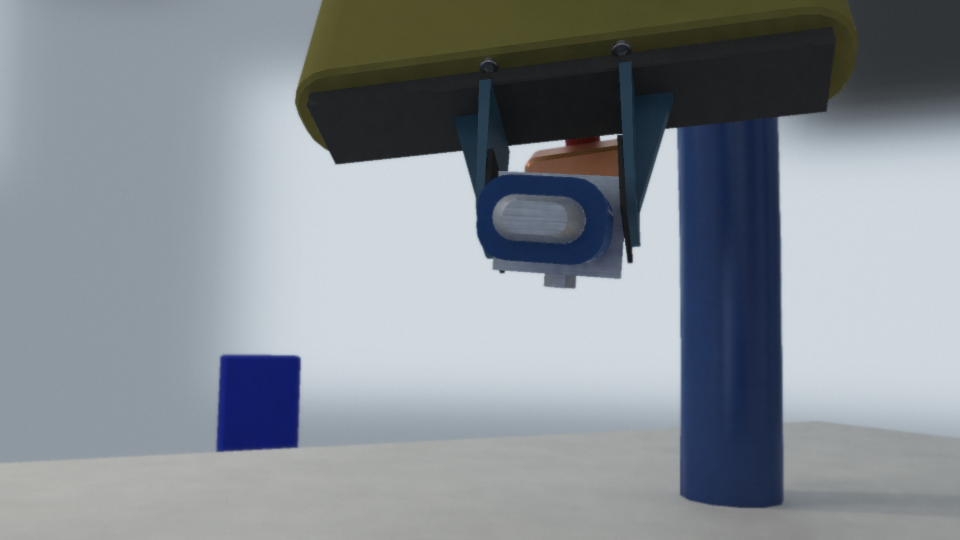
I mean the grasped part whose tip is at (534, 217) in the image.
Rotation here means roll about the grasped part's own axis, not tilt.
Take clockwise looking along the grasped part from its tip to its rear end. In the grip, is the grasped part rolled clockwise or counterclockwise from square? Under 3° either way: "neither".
Clockwise
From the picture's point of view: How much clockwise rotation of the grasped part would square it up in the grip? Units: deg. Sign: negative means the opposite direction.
-8
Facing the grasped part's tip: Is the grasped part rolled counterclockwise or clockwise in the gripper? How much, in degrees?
Clockwise, 8°
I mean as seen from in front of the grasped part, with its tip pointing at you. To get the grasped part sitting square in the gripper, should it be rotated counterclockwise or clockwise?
Counterclockwise
